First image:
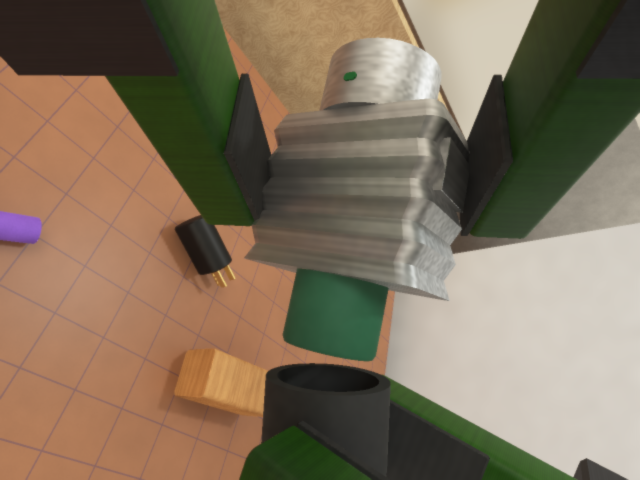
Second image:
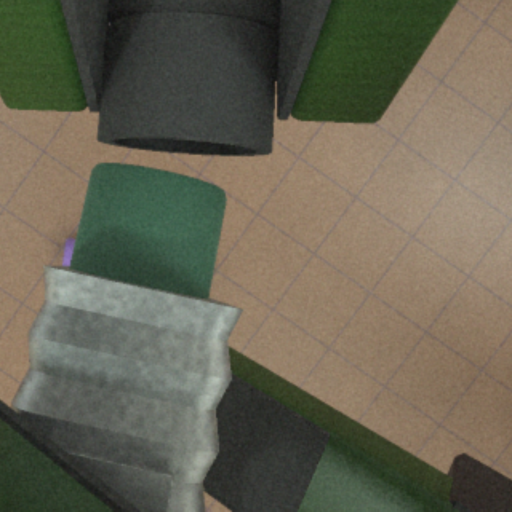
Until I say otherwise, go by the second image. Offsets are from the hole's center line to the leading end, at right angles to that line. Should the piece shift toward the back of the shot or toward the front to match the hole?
Toward the front

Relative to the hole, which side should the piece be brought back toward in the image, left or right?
Right

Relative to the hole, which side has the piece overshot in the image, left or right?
Left

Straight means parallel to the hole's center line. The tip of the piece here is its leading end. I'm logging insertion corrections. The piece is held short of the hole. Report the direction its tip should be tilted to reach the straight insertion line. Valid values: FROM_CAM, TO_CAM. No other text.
TO_CAM

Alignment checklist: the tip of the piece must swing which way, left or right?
left

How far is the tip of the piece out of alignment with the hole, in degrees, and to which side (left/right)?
7 degrees, right
